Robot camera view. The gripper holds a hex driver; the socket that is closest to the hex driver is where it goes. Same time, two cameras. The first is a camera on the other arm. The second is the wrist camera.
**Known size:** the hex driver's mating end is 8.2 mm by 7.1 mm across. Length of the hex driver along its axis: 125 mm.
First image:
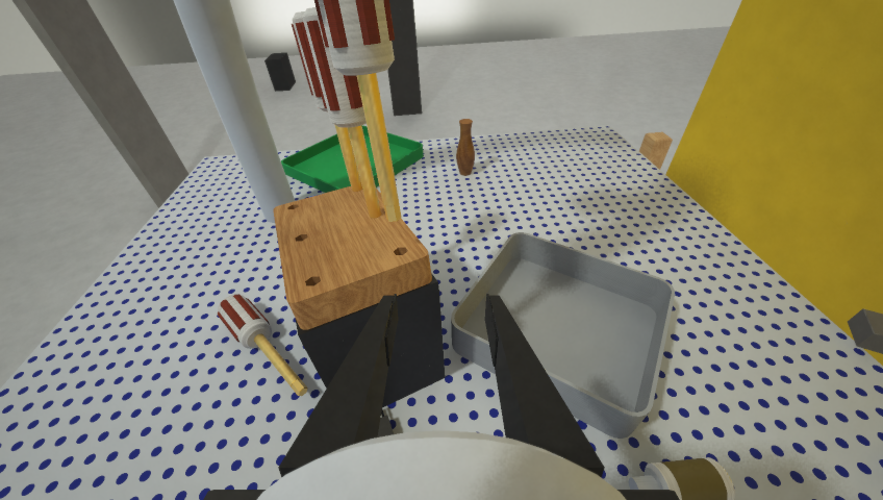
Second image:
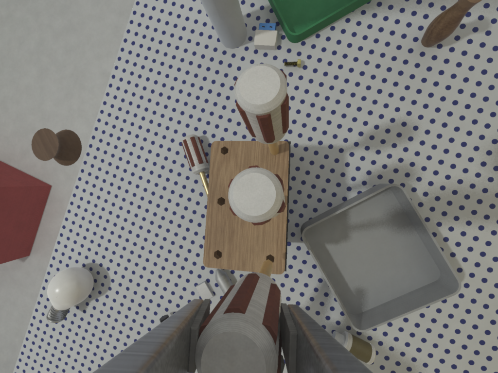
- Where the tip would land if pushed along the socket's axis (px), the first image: (400, 251)
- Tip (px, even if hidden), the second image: (268, 264)
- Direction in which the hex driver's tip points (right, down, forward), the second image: [0.16, 0.10, 0.98]
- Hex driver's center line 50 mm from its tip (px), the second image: (261, 283)
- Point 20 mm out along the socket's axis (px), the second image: (268, 264)
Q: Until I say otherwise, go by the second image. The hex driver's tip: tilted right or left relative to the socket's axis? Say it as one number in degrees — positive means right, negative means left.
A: 0
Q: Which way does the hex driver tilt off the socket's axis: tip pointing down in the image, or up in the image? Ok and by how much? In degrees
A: 0°
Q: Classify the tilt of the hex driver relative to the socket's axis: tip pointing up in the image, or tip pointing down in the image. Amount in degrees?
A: 0°
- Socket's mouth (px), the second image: (270, 259)
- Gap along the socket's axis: 21 mm
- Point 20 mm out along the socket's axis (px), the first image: (394, 220)
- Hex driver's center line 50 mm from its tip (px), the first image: (375, 121)
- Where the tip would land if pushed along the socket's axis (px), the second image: (270, 259)
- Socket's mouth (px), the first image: (400, 251)
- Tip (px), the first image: (394, 218)
